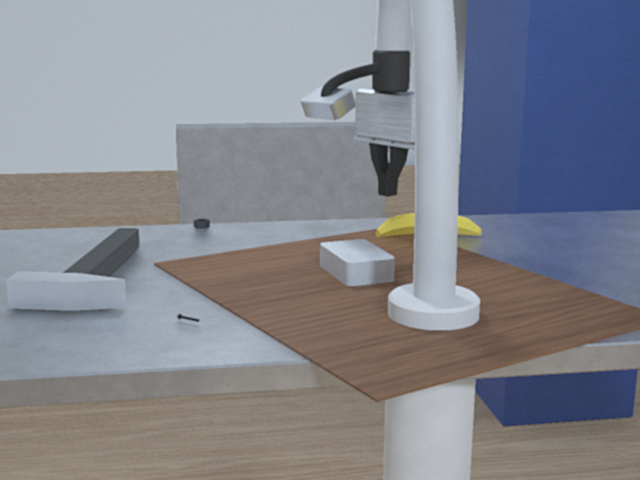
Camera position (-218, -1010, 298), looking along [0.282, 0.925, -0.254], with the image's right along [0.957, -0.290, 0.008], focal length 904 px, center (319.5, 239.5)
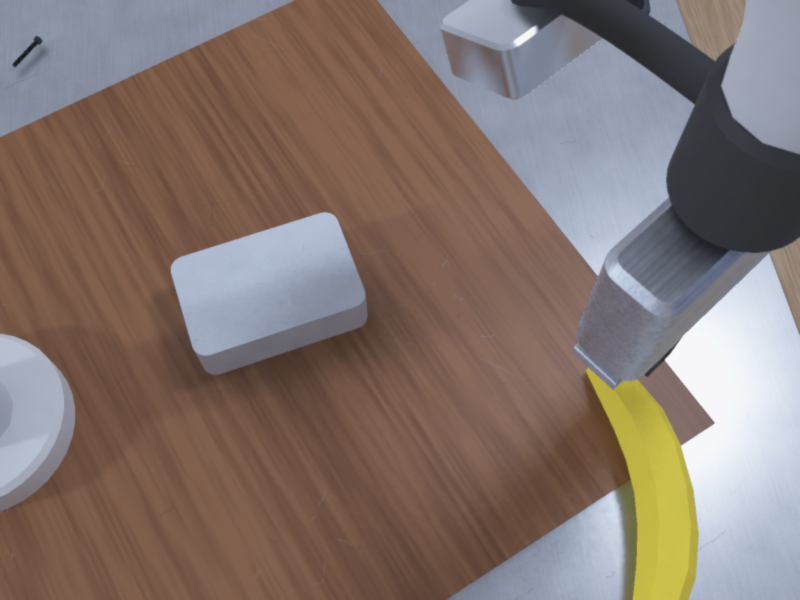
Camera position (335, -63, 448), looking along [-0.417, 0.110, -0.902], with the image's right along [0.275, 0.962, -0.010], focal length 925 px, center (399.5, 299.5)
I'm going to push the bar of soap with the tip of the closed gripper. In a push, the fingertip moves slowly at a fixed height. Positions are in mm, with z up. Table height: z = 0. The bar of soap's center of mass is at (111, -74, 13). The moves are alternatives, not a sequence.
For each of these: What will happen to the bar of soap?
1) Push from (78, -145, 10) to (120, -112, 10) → It slides, and turns counterclockwise by about 20° (seen from above).
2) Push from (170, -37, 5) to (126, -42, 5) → It slides, and turns counterclockwise by about 20° (seen from above).
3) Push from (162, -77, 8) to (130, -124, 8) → It slides, and turns clockwise by about 25° (seen from above).
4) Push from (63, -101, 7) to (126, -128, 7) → It slides, and turns counterclockwise by about 40° (seen from above).
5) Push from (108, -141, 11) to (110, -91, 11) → It slides along with almost no turn.
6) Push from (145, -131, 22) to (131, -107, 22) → It slides along with almost no turn.
